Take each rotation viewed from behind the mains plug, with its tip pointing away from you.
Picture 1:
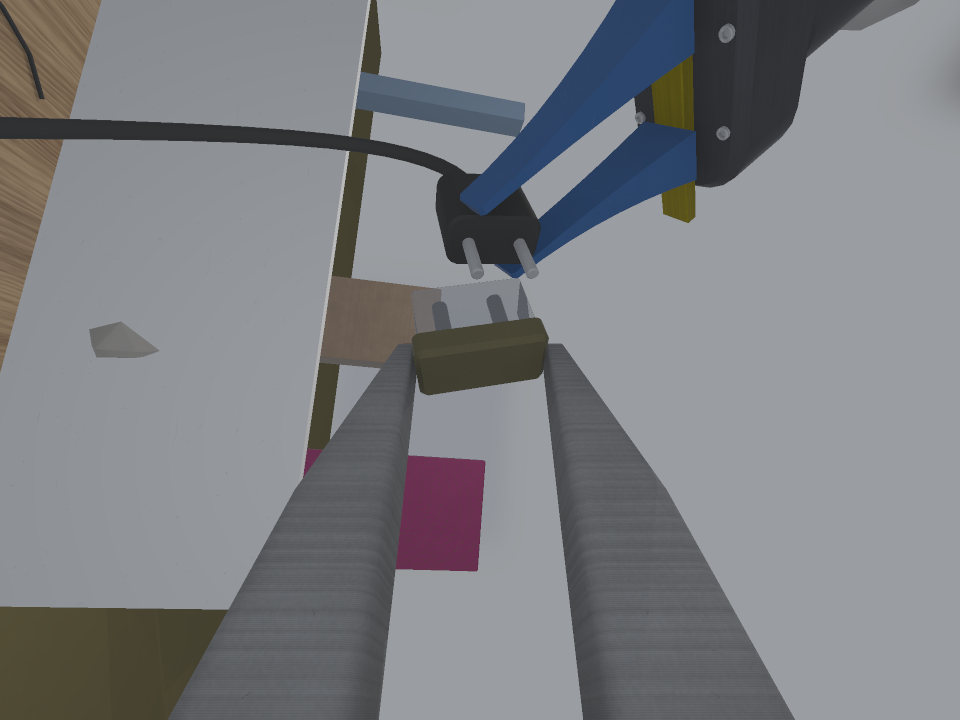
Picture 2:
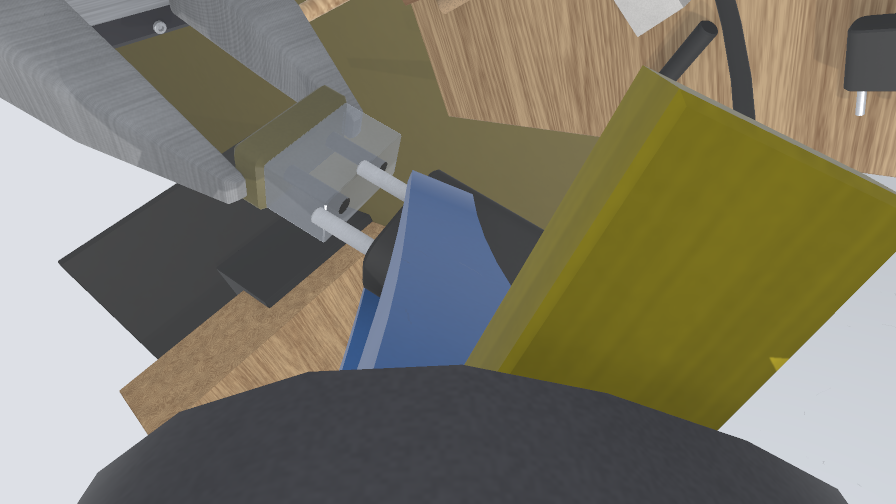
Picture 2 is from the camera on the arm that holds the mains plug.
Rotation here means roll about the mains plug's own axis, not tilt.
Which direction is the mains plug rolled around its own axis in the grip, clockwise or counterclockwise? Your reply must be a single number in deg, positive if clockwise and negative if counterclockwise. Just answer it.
-32
